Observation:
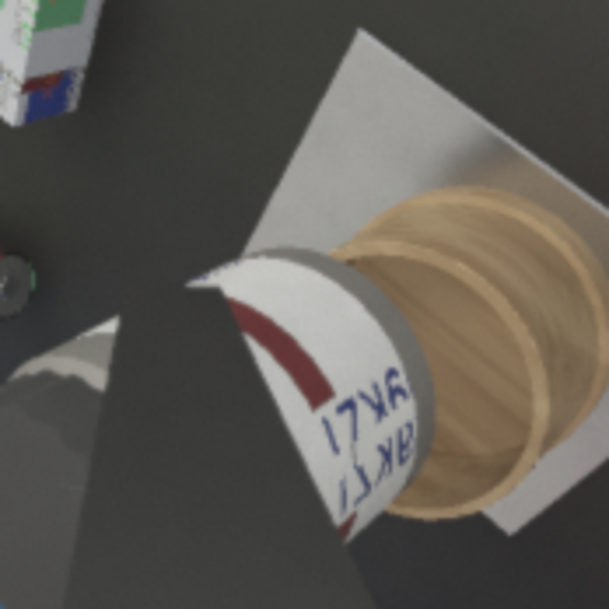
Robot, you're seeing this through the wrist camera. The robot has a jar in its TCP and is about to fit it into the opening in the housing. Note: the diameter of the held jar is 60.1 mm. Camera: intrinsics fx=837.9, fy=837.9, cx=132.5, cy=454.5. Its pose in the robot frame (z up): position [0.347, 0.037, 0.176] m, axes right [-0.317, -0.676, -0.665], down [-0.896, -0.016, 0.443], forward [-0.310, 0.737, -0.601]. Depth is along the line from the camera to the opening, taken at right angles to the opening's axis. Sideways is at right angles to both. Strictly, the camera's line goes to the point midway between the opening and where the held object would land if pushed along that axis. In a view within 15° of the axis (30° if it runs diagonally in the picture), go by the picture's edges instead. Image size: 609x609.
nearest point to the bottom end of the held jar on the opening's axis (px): [345, 426]
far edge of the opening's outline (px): [309, 448]
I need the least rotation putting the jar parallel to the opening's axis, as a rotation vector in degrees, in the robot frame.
[3, 0, 0]
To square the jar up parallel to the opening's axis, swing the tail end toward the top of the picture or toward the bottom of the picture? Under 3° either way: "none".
none
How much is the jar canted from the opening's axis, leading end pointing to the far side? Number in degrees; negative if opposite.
-2.1
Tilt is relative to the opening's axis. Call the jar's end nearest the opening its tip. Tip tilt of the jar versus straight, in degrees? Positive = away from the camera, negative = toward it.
-2.1°
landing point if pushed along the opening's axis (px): [357, 347]
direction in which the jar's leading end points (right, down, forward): [0.70, -0.44, 0.57]
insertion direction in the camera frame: [0.67, -0.44, 0.60]
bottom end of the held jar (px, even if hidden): [309, 381]
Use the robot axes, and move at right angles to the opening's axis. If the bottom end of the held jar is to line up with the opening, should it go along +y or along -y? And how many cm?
0.60 cm -y
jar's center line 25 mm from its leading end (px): [236, 430]
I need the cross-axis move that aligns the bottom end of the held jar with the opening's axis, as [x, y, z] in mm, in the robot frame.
[-10.8, -6.0, 0.0]
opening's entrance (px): [391, 389]
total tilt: 2.6°
